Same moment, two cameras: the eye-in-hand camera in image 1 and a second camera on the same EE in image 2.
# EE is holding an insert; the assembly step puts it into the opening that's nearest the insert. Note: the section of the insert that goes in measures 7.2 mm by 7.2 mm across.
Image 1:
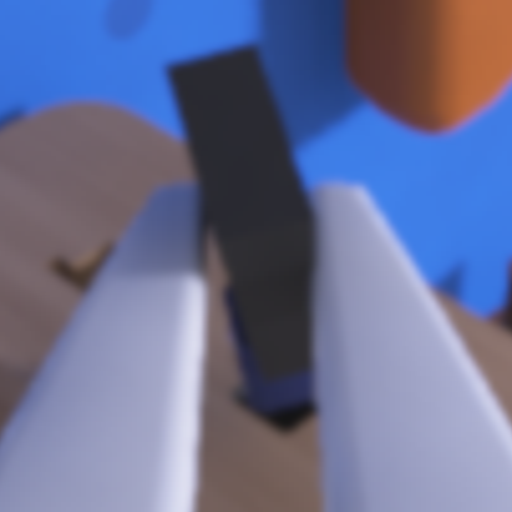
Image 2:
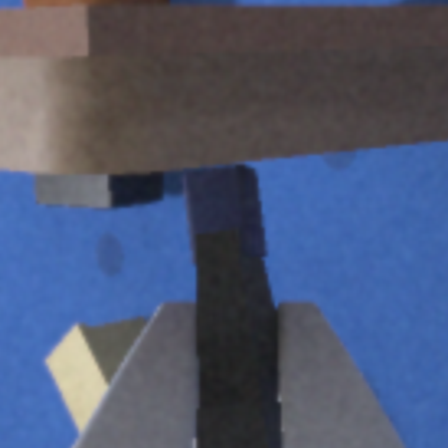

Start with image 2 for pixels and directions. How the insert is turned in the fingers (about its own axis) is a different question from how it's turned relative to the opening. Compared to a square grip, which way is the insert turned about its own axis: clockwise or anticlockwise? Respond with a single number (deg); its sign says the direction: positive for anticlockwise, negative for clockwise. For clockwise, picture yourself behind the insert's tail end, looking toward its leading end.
13
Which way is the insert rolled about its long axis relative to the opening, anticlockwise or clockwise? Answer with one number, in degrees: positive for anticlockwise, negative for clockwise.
-33
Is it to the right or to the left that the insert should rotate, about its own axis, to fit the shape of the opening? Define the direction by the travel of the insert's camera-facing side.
left
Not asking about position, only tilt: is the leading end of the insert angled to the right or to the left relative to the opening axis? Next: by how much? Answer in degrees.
left, 6°
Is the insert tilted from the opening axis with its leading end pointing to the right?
no
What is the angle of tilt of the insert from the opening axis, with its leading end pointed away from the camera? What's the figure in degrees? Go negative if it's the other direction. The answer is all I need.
11
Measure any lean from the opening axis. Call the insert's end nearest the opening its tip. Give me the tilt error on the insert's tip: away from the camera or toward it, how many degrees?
Away from the camera, 11°
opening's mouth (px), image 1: (284, 394)
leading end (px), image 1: (282, 374)
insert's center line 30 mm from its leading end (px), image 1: (237, 146)
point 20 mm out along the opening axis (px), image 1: (282, 219)
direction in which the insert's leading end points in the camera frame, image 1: [0.13, 0.74, 0.66]
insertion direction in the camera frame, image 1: [0.02, 0.86, 0.52]
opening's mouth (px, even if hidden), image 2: (217, 148)
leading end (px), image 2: (219, 170)
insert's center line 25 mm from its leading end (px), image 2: (248, 402)
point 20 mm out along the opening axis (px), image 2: (220, 330)
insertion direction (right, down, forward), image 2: [-0.02, -1.00, -0.07]
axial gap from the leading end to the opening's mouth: 2.5 mm
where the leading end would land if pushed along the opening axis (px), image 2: (218, 148)
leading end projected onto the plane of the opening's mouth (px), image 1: (282, 394)
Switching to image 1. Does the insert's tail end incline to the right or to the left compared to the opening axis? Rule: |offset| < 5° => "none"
left
